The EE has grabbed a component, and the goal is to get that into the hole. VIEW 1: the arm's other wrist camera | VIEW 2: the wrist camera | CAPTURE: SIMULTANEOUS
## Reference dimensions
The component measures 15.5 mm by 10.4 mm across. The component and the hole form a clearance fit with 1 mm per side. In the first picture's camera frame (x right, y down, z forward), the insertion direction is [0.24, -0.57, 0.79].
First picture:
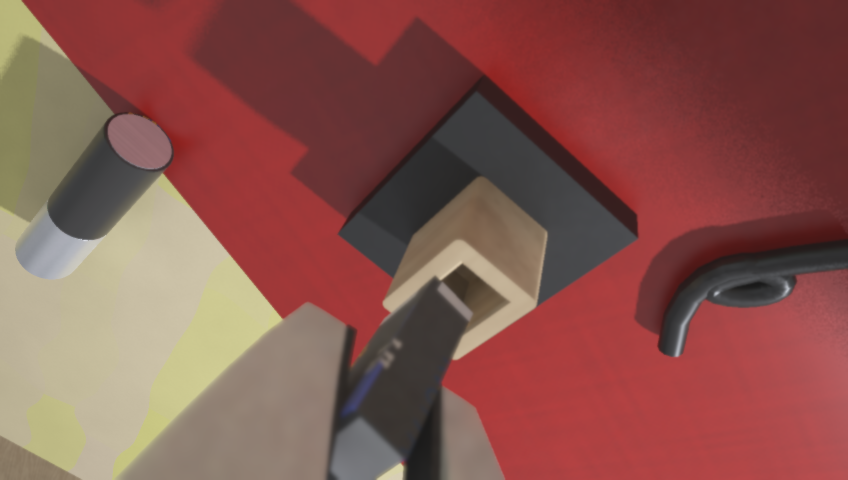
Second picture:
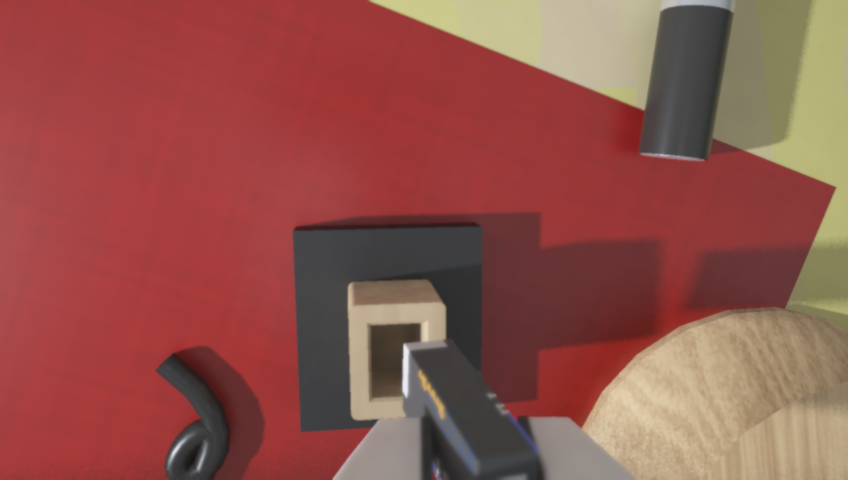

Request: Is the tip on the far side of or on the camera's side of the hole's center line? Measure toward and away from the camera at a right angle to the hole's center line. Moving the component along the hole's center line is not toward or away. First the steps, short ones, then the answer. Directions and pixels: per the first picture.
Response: The first picture: tip at (428, 315), hole at (456, 304)
The second picture: tip at (426, 373), hole at (398, 361)
Let g be the gap along the axis, d the offset away from the first picture's camera, and s the offset to the right in the first picture
s ≈ -4.8 mm
In the first picture it looks 3.8 mm out along the axis: 0.68 g + 0.73 d + 0.02 s = 3.8
In the second picture it looks 3.9 mm out along the axis: 0.34 g - 0.91 d + 0.23 s = 3.9
Solving: g = 8.3 mm, d = -2.4 mm
Final answer: camera's side

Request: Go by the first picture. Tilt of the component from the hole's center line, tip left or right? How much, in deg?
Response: right, 6°

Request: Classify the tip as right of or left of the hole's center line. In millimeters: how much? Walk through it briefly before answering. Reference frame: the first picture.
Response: Tip at (428, 315), hole at (456, 304)
Gap along the axis ≈ 8.3 mm
Pushed straight in, it lands at (437, 288)
Its miss has a component of 22.9 px left
Scale that way ≈ 4.77 px/mm
Offset = 22.9 / 4.77 = 4.8 mm
Final answer: left, 4.8 mm

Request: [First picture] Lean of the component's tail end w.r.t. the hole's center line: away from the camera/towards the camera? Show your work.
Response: Tip at (428, 315)
30 mm back along its center line: (374, 406)
If it were straight, that would be at (384, 438)
The difference has a component of 22.7 px towards the camera
At about 3.8 px/mm, that's 22.7 / 3.8 = 6.0 mm
Its tail end leans asin(6.0 / 30) = 12° that way, so its tip points away from the camera
Final answer: towards
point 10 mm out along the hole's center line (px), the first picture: (446, 336)
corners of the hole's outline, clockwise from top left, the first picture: (409, 306), (461, 264), (506, 301), (452, 339)
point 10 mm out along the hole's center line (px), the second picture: (402, 377)
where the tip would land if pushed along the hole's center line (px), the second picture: (421, 360)
